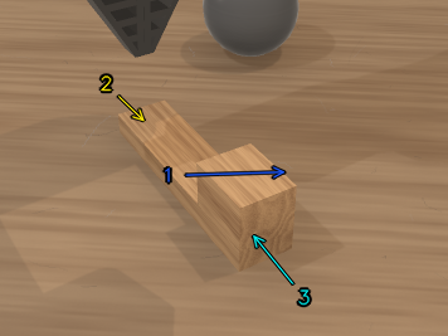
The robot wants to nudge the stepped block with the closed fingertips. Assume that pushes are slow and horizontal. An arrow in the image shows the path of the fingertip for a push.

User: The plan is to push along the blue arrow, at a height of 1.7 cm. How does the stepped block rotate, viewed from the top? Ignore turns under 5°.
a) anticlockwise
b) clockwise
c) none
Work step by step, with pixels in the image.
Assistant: The push goes from (186, 175) to (283, 172).
In the image, it goes mostly right.
The center of mass is at (213, 182). Projected to the push's height, it's at (213, 173).
The push's line passes through the center of mass.
Pushing right, through the center of mass, slides it with almost no turn.
Answer: c
